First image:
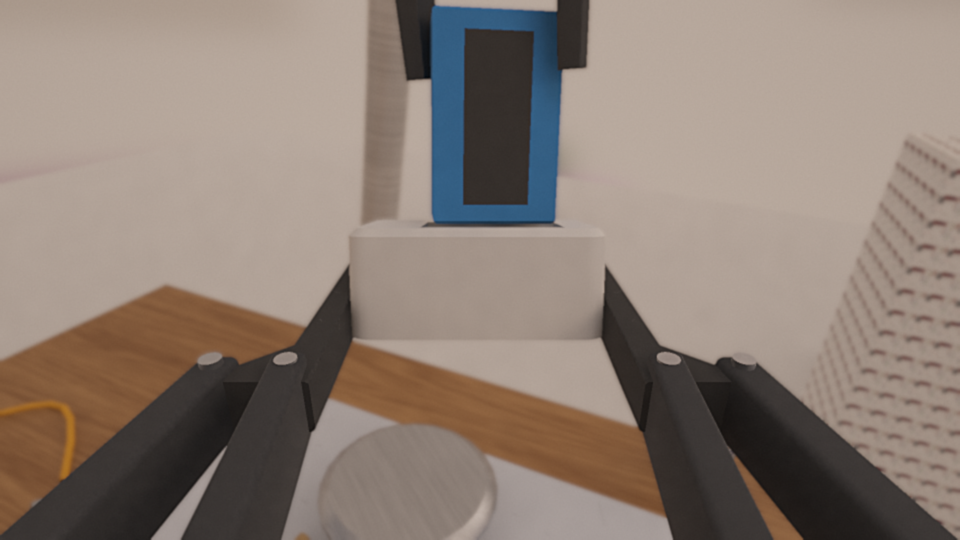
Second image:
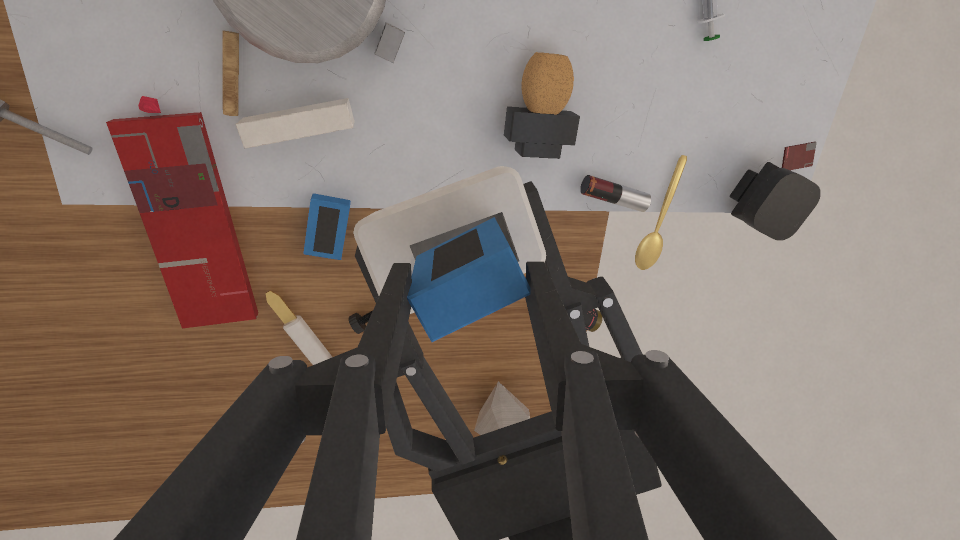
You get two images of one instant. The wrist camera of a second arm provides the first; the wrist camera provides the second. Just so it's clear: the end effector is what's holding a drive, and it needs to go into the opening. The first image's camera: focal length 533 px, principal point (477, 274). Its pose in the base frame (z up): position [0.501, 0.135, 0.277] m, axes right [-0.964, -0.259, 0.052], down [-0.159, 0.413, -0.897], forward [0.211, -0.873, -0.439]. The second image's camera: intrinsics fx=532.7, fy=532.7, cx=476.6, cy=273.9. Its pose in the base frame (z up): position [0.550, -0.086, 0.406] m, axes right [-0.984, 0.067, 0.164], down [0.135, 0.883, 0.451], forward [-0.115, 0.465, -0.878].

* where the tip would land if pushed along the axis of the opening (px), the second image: (464, 253)
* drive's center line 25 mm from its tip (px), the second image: (466, 271)
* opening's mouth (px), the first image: (491, 224)
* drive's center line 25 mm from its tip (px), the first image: (492, 126)
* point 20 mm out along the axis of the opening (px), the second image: (464, 263)
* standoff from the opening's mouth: 1.1 mm
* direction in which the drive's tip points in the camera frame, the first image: [-0.02, 0.97, 0.22]
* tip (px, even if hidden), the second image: (464, 254)

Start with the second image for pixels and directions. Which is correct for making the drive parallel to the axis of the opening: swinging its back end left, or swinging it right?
left

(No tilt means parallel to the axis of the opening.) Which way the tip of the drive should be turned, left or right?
It should be turned to the right.
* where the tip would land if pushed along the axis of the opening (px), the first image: (490, 224)

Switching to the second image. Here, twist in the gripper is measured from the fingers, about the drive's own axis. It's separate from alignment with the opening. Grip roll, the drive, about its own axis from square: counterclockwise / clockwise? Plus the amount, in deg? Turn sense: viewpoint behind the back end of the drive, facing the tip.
26° counterclockwise
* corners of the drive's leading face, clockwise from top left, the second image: (419, 256), (493, 219), (508, 251), (436, 287)

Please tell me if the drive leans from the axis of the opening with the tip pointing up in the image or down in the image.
up

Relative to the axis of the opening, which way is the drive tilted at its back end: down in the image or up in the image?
down
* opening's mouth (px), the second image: (464, 253)
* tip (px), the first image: (490, 220)

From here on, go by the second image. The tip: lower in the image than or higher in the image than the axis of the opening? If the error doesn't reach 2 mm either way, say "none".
none

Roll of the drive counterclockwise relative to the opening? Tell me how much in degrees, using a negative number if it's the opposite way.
+7

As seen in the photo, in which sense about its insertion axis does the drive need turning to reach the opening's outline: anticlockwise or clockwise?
clockwise

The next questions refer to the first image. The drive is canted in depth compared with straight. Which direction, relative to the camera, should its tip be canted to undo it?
Toward the camera

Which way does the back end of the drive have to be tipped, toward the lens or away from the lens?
Away from the lens
